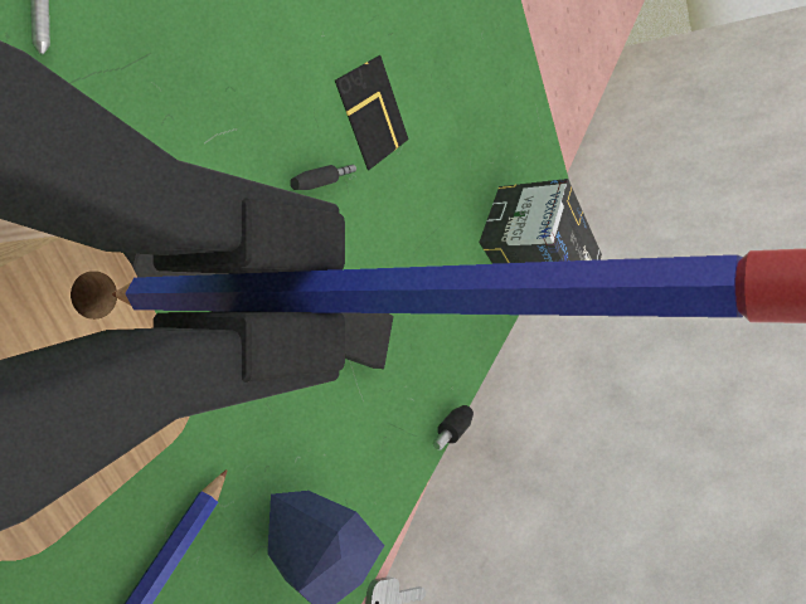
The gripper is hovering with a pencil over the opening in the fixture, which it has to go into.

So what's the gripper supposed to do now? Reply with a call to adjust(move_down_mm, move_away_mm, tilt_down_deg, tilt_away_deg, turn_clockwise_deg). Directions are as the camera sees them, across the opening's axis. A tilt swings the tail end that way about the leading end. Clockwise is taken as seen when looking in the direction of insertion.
adjust(0.1, -0.4, 0, 0, 0)
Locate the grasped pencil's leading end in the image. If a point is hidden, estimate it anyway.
[113, 294]
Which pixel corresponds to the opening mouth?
[94, 295]
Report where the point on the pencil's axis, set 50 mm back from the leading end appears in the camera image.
[282, 292]
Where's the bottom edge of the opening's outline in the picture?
[95, 319]
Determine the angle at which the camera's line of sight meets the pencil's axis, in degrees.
30 degrees
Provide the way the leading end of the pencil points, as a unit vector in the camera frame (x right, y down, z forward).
[-0.81, 0.00, 0.58]
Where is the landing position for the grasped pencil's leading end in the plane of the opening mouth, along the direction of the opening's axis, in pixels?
[96, 294]
